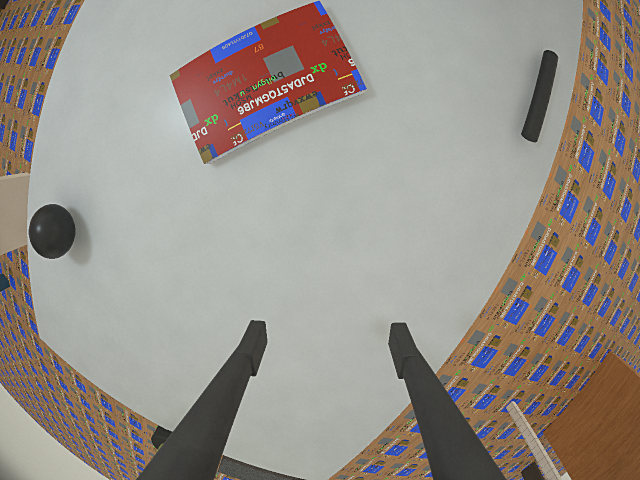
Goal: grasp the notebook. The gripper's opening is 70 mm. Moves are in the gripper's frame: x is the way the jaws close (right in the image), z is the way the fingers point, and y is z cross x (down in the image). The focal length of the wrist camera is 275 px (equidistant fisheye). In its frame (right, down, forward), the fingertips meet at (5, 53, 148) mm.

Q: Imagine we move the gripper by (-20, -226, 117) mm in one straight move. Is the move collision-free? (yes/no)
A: no

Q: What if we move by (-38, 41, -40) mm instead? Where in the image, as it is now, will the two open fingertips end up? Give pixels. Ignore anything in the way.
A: (197, 420) and (319, 435)

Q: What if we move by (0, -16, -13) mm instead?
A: (258, 321) and (397, 323)

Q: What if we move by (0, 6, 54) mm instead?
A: (282, 298) and (375, 300)

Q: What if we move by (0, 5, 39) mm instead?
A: (278, 306) and (378, 308)
